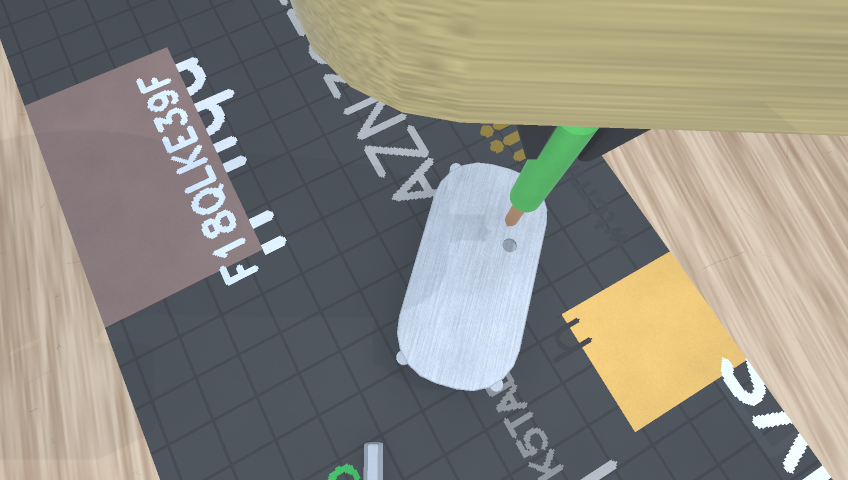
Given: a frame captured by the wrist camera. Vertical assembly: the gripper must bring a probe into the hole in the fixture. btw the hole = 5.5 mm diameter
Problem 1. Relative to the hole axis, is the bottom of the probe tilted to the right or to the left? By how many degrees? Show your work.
Bottom at [507, 225]
50 mm back along its center line: [544, 168]
If it were straight, that would be at [544, 168]
The difference has a component of 0.0 px to the left
At about 3.73 px/mm, that's 0.0 / 3.73 = 0.0 mm
Its back end leans asin(0.0 / 50) = 0° that way
Answer: 0°
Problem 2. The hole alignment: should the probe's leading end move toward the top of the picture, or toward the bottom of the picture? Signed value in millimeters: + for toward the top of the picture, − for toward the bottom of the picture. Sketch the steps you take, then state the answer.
Bottom at [507, 225], hole at [509, 245]
Gap along the axis ≈ 9.2 mm
Pushed straight in, it lands at [502, 232]
Its miss has a component of 12.5 px toward the top of the picture
Scale that way ≈ 2.48 px/mm
Offset = 12.5 / 2.48 = 5.0 mm
Answer: -5.0
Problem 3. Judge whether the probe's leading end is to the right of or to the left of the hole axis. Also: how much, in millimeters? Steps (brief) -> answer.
Bottom at [507, 225], hole at [509, 245]
Gap along the axis ≈ 9.2 mm
Pushed straight in, it lands at [502, 232]
Its miss has a component of 6.1 px to the left
Scale that way ≈ 2.57 px/mm
Offset = 6.1 / 2.57 = 2.4 mm
Answer: 2.4 mm left
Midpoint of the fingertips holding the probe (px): [557, 150]
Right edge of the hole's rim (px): [516, 245]
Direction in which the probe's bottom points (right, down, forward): [-0.02, 0.28, 0.96]
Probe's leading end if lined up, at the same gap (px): [514, 238]
